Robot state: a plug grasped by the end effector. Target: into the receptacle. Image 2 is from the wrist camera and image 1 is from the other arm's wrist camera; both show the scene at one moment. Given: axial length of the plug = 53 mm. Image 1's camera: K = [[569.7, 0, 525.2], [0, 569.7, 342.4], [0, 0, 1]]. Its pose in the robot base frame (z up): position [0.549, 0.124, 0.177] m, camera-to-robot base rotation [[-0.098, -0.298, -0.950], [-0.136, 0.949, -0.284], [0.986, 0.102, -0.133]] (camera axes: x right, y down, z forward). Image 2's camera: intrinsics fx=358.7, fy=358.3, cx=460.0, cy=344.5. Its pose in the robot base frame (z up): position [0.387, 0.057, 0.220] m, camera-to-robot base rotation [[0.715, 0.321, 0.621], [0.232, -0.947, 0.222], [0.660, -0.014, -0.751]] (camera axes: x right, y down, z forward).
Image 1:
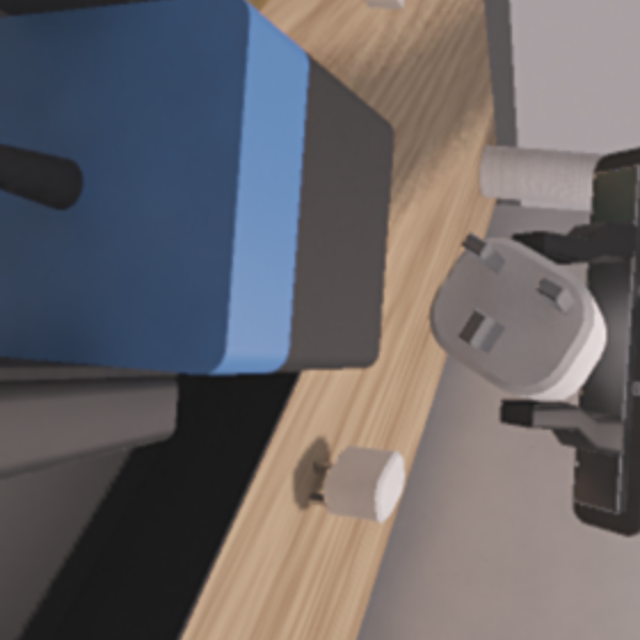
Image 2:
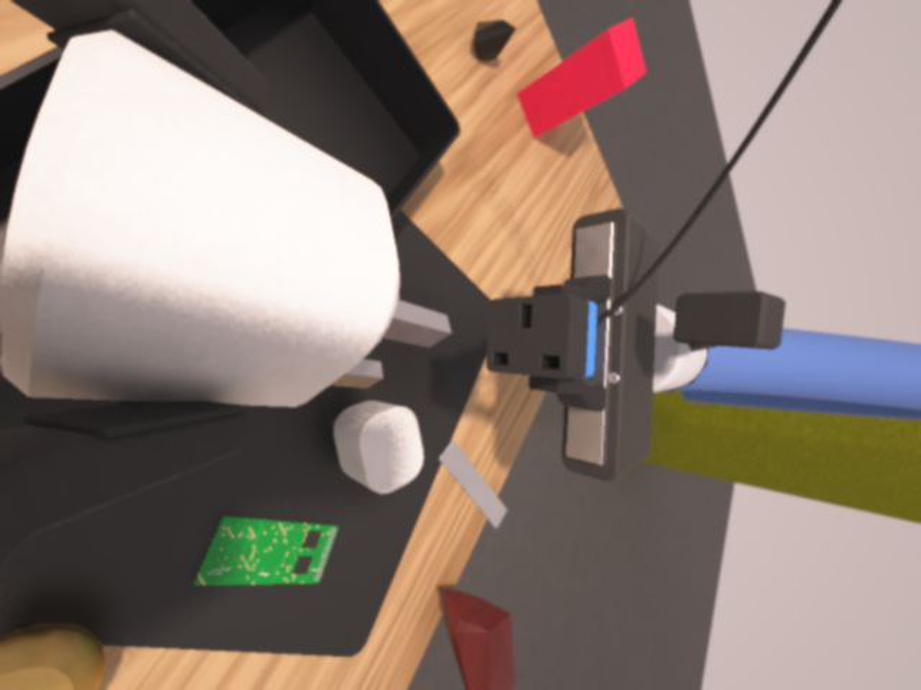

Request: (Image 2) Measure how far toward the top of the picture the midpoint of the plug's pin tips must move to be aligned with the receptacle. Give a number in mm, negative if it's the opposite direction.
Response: -0.9
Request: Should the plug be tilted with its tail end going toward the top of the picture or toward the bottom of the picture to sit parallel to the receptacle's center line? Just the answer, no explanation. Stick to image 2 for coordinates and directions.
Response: down
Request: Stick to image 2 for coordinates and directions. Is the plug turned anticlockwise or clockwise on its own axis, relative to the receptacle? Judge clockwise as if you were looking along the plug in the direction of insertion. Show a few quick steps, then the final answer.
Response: Across its tip, its midline runs from (390,276) to (406,363)
Matched to the receptacle, that would run from (405,268) to (390,368)
So it's rolled about 28° anticlockwise
=> anticlockwise
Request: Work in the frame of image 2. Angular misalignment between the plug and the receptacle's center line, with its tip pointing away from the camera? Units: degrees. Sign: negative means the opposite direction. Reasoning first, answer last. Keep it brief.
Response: If it were straight, the plug would be seen about 52° from end-on
It's seen about 54° from end-on
Its tail end leans 54 - 52 = 2° further from the camera, so its tip points nearer to the camera
=> -2
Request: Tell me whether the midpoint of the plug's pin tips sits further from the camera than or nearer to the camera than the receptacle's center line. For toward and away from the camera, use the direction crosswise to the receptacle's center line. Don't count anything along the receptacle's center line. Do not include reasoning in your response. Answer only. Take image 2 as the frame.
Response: nearer
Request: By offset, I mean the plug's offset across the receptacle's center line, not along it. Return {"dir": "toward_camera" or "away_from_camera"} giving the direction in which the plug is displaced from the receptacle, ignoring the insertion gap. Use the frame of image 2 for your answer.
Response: {"dir": "toward_camera"}
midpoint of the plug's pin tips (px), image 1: (490,299)
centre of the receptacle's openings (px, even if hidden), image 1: (260,241)
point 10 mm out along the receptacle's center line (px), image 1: (308,255)
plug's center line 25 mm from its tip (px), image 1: (515,319)
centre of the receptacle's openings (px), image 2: (524,335)
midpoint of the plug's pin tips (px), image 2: (398,317)
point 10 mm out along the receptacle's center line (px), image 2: (509,333)
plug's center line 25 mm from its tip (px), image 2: (284,286)
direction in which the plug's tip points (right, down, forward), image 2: [0.67, 0.16, 0.72]
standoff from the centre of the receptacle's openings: 66.9 mm
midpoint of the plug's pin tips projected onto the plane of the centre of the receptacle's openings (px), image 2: (545,335)
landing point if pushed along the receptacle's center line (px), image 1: (323,243)
